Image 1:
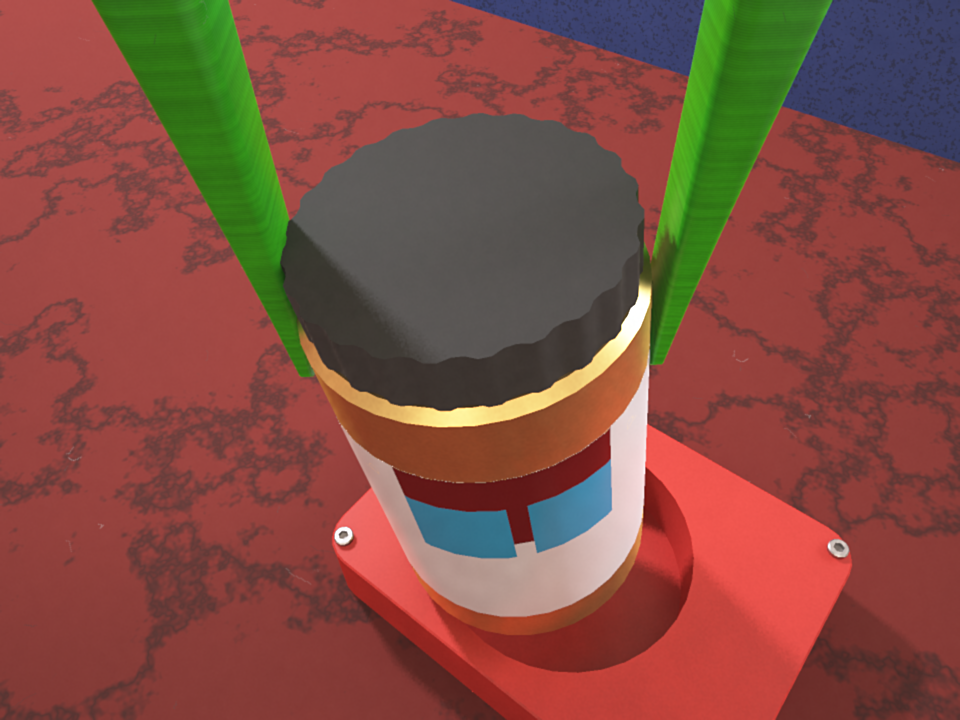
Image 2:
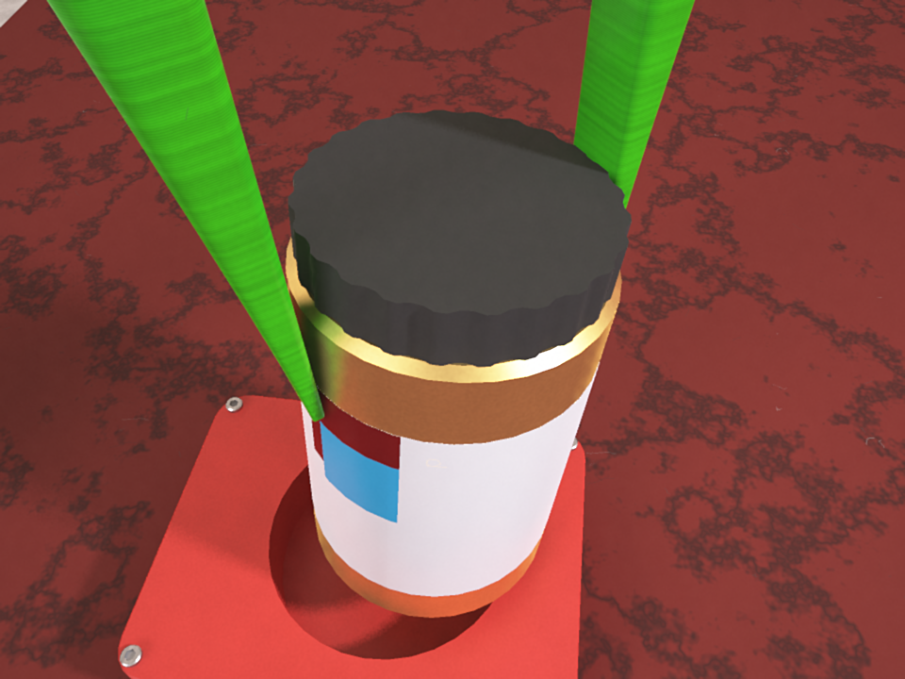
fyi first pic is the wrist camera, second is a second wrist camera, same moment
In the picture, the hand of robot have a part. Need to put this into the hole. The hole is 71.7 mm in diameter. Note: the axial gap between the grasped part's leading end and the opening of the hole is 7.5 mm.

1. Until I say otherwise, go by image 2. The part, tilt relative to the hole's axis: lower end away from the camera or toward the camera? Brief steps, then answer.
Lower end at (430, 509)
50 mm back along its center line: (441, 400)
If it were straight, that would be at (420, 411)
The difference has a component of 9.0 px away from the camera
At about 3.47 px/mm, that's 9.0 / 3.47 = 2.6 mm
Its tail end leans asin(2.6 / 50) = 3° that way, so its lower end points toward the camera
Final answer: toward
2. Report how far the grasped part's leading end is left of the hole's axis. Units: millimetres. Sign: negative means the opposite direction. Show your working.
Lower end at (430, 509), hole at (391, 531)
Gap along the axis ≈ 7.5 mm
Pushed straight in, it lands at (431, 521)
Its miss has a component of 41.0 px right
Scale that way ≈ 3.4 px/mm
Offset = 41.0 / 3.4 = 12.1 mm
Final answer: -12.1
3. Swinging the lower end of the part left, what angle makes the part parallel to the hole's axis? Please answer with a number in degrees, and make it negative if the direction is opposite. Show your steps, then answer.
Lower end at (430, 509)
50 mm back along its center line: (441, 400)
If it were straight, that would be at (420, 411)
The difference has a component of 22.9 px right
At about 4.2 px/mm, that's 22.9 / 4.2 = 5.5 mm
Its tail end leans asin(5.5 / 50) = 6° that way, so its lower end points left
Final answer: -6
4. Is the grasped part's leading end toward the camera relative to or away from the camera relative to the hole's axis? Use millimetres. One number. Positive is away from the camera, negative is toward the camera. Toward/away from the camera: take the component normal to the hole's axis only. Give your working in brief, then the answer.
Image 2: lower end at (430, 509), hole at (391, 531)
Image 1: lower end at (522, 520), hole at (563, 541)
Let g be the gap along the axis, d the offset away from image 2's camera, and s the offset to the right in image 2
s ≈ 12.1 mm
In image 2 it looks 3.7 mm out along the axis: 0.43 g + 0.9 d - 0.06 s = 3.7
In image 1 it looks 4.0 mm out along the axis: 0.45 g - 0.88 d + 0.14 s = 4.0
Solving: g = 7.6 mm, d = 1.3 mm
Final answer: 1.3
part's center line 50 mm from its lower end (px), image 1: (500, 417)
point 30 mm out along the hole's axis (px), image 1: (571, 487)
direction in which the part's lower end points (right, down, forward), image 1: [0.14, 0.63, 0.77]
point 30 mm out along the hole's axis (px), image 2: (381, 481)
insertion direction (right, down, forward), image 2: [0.02, 0.64, 0.77]
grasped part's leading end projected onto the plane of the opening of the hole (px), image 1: (521, 532)
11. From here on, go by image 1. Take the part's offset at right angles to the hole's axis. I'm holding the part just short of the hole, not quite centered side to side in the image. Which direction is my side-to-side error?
Leftward.
